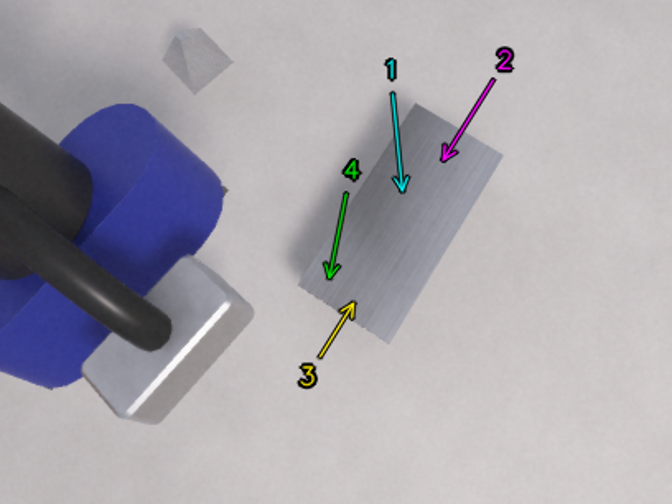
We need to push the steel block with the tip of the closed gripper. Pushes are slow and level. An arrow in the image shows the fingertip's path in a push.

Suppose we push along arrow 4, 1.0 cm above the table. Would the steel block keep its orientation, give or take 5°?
No
